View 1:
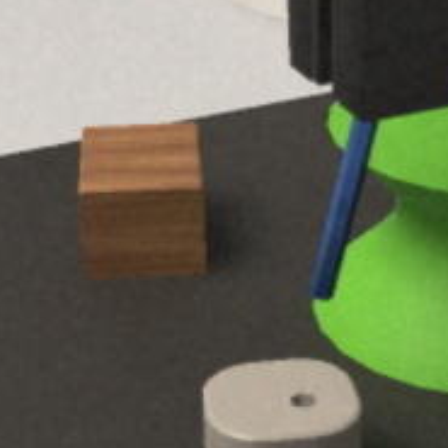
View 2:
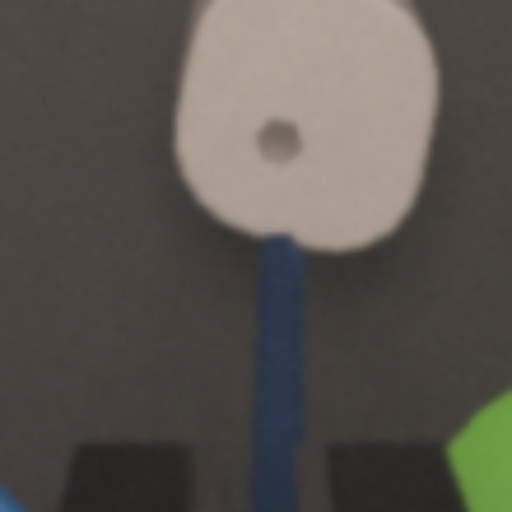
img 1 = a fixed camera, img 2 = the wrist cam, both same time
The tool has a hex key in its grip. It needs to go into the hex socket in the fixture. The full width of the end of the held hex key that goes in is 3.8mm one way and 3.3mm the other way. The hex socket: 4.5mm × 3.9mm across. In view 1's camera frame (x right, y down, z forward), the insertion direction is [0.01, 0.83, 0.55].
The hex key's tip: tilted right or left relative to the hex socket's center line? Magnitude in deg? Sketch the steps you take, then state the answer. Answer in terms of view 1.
Tip at [320, 296]
20 mm back along its center line: [352, 174]
If it were straight, that would be at [320, 173]
The difference has a component of 31.4 px right
At about 6.93 px/mm, that's 31.4 / 6.93 = 4.5 mm
Its rear end leans asin(4.5 / 20) = 13° that way, so its tip points left
Answer: 13 deg left
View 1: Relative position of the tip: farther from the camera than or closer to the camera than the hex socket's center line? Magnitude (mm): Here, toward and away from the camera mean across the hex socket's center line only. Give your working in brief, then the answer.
View 1: tip at [320, 296], hex socket at [303, 400]
View 2: tip at [281, 249], hex socket at [279, 142]
Let g be the gap along the axis, d the offset away from view 1's camera, and s the offset to the right in view 1
s ≈ 2.7 mm
In view 1 it looks 15.5 mm out along the axis: 0.85 g + 0.53 d = 15.5
In view 2 it looks -0.8 mm across the axis (right is positive): 0.88 d - 0.47 s = -0.8
Solving: g = 17.9 mm, d = 0.5 mm
Answer: 0.5 mm farther
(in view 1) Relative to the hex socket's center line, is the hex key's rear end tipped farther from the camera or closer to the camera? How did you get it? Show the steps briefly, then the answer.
If it were straight, the hex key would be seen about 62° from end-on
It's seen about 65° from end-on
Its rear end leans 65 - 62 = 3° farther from the camera, so its tip points closer to the camera
Answer: farther
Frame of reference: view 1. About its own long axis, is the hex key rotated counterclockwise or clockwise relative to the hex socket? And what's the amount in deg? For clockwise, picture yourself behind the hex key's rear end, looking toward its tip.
15 deg counterclockwise
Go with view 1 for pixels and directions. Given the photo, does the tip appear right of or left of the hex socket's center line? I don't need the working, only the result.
right
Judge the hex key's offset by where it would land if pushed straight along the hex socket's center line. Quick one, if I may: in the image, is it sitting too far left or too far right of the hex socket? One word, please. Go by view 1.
right
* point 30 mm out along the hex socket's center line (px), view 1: [302, 225]
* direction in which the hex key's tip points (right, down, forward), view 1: [-0.22, 0.83, 0.51]
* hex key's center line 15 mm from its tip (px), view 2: [279, 373]
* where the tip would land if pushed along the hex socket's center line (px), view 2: [273, 172]
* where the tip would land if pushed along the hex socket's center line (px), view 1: [320, 398]
